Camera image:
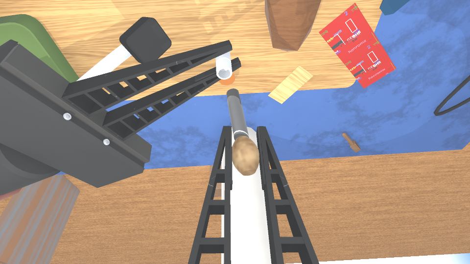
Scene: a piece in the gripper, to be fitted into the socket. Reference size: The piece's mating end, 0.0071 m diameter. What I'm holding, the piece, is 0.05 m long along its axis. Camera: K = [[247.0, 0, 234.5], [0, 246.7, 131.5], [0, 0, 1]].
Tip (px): (232, 92)
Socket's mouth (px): (224, 73)
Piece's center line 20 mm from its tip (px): (238, 121)
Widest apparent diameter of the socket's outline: 12 px
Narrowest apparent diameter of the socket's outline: 10 px
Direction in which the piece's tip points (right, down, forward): [-0.16, -0.83, 0.54]
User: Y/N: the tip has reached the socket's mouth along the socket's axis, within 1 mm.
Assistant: No
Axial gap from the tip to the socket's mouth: 17.3 mm
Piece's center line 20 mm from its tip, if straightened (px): (235, 118)
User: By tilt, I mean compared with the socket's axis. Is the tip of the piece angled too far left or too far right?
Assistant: Too far left
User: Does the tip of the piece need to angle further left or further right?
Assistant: Further right
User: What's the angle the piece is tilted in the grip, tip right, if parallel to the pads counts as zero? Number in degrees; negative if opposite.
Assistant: -8
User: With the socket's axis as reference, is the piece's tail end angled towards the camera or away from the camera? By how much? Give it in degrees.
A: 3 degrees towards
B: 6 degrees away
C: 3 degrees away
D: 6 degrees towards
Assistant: B
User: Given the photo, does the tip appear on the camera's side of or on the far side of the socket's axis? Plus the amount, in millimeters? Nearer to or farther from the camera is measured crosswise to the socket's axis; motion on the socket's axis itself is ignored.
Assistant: 0.3 mm to the far side
